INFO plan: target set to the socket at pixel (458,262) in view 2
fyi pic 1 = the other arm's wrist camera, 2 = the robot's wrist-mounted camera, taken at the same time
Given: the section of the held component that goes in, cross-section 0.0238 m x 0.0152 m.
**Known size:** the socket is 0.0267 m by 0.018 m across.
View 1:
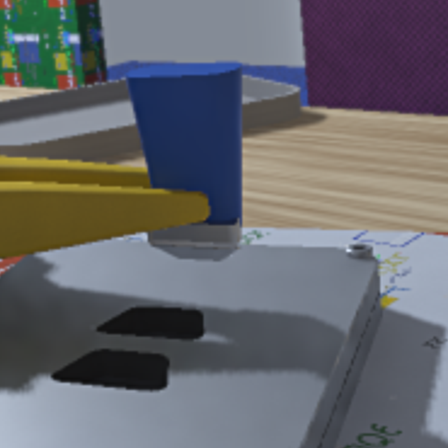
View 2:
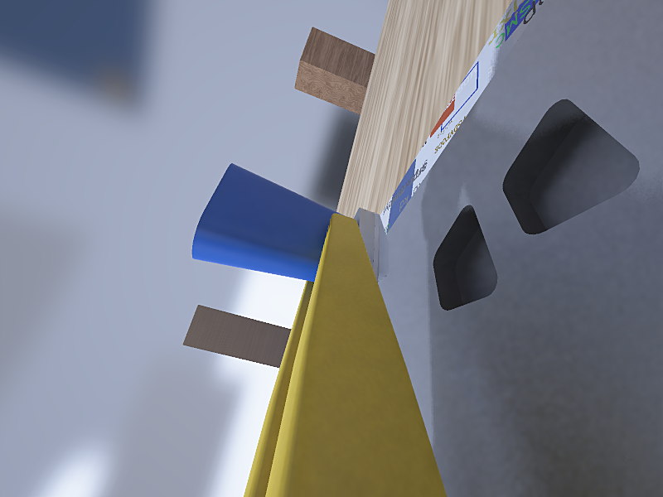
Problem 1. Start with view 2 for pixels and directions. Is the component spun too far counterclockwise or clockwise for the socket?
Clockwise

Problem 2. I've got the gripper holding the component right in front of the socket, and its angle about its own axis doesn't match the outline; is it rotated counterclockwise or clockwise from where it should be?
It's rotated 4° clockwise from where it should be.

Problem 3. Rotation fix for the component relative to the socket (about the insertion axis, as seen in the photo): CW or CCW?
CCW

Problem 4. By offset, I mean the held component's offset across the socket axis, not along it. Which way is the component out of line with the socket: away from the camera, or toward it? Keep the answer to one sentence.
It is out of line away from the camera.

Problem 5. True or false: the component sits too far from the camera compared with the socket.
True

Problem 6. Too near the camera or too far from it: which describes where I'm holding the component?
Too far from it.

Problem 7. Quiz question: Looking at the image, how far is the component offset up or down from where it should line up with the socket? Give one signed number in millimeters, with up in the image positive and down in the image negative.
-6.4 mm

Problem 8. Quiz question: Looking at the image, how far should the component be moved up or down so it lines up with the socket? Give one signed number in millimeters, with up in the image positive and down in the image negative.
+6.4 mm
